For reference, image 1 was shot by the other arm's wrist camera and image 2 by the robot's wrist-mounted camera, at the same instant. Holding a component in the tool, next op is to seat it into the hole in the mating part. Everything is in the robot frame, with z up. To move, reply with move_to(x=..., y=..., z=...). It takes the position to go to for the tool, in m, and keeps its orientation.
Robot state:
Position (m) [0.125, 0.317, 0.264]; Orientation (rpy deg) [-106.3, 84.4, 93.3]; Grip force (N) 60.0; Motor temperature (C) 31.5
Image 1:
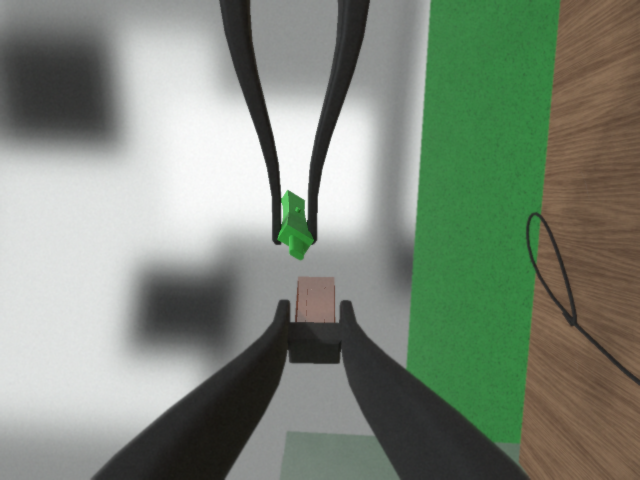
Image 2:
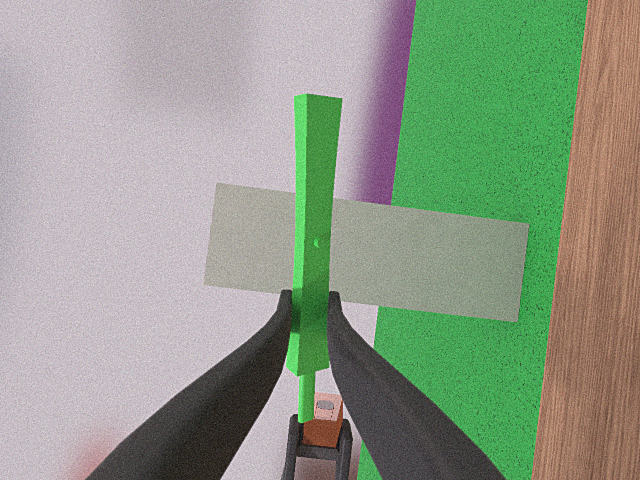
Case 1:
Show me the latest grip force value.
60.0 N
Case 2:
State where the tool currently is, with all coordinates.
[0.125, 0.317, 0.264]
